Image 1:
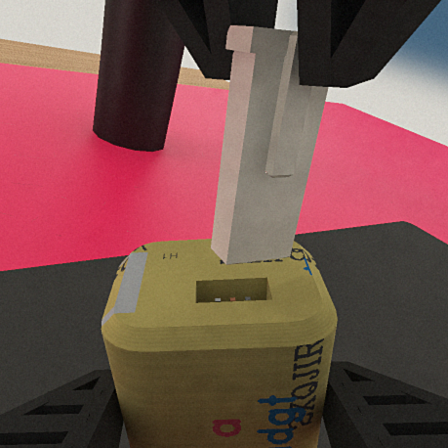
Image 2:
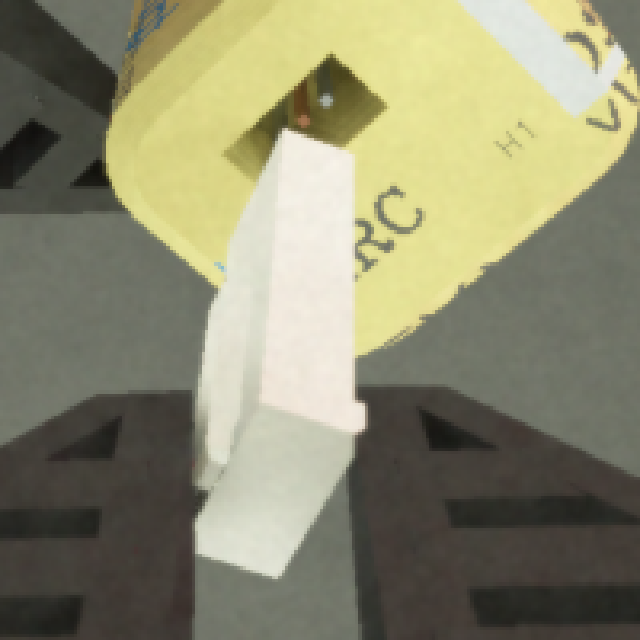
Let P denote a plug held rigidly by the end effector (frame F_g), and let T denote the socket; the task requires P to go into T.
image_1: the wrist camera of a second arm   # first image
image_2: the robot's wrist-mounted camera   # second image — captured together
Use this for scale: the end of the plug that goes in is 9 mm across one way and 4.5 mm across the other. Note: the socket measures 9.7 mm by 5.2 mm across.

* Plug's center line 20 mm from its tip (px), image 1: [280, 78]
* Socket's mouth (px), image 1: [232, 289]
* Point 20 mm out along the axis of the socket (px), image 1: [229, 131]
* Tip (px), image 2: [290, 196]

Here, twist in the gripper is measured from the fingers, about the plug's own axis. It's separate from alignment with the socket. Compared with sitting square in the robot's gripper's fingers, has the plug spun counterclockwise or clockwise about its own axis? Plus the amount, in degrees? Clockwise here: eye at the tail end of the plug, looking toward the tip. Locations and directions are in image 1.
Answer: Clockwise, 23°

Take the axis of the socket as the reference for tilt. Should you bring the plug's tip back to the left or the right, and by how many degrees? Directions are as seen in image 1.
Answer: The right, 8°

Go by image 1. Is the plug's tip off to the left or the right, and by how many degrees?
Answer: The left, 8°
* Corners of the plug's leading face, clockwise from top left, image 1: [210, 250], [271, 243], [289, 258], [225, 266]
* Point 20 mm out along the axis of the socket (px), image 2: [320, 295]
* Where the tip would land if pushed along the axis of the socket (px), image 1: [249, 285]
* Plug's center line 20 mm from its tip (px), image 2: [274, 431]

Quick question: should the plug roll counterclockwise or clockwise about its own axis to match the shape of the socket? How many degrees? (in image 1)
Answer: Clockwise, 23°

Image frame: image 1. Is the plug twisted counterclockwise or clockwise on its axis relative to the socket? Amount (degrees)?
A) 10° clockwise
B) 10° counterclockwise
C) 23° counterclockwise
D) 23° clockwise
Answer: C

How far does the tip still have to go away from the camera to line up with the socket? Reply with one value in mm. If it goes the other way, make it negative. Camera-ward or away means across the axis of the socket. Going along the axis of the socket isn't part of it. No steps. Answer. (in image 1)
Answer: -1.0

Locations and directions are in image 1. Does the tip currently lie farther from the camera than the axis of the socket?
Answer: Yes

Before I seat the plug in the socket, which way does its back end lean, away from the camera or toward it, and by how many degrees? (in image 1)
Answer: Away from the camera, by 3 degrees.

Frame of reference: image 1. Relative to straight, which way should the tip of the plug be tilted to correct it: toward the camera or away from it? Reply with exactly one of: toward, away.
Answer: away

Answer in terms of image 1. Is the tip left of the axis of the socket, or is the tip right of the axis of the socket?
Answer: Right
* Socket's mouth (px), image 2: [304, 130]
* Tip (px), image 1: [249, 254]
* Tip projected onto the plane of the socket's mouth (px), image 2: [288, 162]
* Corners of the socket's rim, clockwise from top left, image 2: [221, 154], [331, 52], [389, 107], [279, 205]

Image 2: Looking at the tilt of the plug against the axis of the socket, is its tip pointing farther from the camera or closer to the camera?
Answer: Closer
